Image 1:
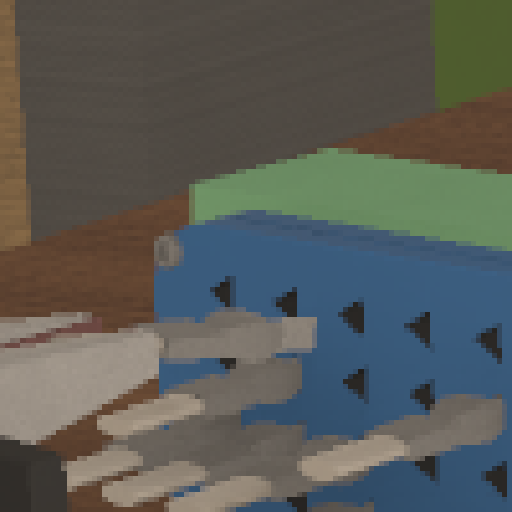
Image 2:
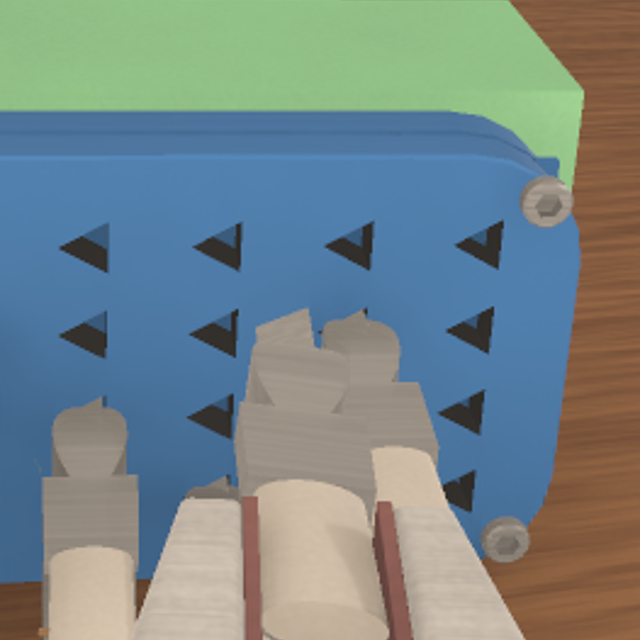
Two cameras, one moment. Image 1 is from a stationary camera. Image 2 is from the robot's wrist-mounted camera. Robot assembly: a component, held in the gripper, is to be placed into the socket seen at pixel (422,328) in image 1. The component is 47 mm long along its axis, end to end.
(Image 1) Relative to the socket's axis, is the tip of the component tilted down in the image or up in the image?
down
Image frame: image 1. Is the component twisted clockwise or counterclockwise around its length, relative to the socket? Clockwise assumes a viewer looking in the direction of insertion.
clockwise
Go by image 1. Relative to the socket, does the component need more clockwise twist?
No.
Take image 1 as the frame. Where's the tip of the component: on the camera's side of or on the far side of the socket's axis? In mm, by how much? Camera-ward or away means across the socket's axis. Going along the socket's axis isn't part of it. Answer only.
camera's side, 5.1 mm
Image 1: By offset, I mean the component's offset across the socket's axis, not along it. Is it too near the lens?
Yes
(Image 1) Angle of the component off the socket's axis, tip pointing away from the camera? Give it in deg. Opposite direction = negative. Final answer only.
-2
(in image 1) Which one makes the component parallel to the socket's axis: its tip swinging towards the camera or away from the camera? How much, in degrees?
away, 2°
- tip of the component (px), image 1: (309, 330)
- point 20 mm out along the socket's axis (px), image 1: (335, 355)
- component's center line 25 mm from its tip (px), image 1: (183, 340)
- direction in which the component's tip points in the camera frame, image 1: [0.71, -0.01, 0.70]
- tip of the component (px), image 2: (287, 330)
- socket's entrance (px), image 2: (224, 247)
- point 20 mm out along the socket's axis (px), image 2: (243, 341)
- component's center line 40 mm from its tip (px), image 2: (316, 562)
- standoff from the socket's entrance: 28.6 mm
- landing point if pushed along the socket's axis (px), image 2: (254, 196)
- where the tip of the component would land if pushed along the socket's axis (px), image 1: (434, 292)
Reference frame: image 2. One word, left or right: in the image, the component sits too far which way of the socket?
right
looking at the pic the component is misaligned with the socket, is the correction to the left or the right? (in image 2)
to the left
